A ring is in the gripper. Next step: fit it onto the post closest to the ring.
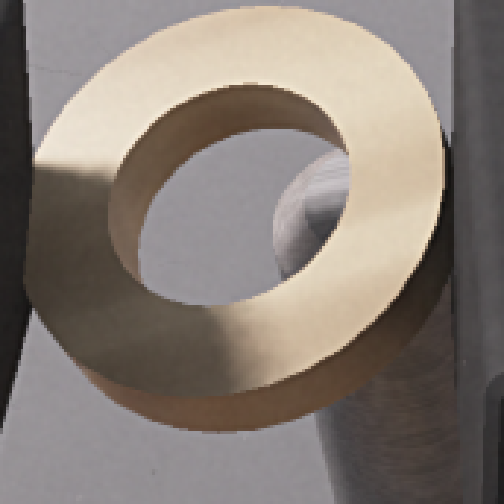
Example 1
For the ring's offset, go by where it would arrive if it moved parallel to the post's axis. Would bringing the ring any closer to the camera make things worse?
Yes

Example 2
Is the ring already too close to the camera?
Yes

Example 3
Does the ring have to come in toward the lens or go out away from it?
out

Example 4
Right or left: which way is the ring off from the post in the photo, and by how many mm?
Left, 6 mm

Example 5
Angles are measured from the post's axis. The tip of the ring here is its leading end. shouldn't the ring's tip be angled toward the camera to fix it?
yes

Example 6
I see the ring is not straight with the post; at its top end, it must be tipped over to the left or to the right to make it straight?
It must be tipped to the right.

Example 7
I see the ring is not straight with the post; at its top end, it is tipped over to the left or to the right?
It is tipped to the left.
